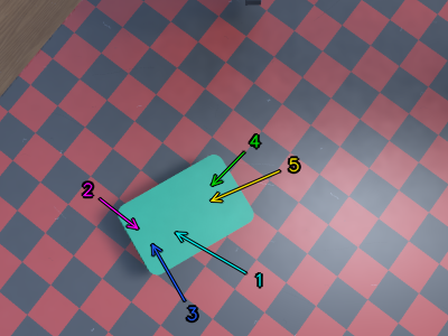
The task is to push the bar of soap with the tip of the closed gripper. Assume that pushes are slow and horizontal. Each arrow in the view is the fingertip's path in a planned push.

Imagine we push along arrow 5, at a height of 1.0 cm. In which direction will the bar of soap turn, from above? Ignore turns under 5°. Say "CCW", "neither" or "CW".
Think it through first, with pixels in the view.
The push goes from (279, 171) to (211, 200).
In the view, it goes mostly left.
The center of mass is at (183, 214).
The push's line passes through the center of mass.
Pushing left, through the center of mass, slides it with almost no turn.
Answer: neither
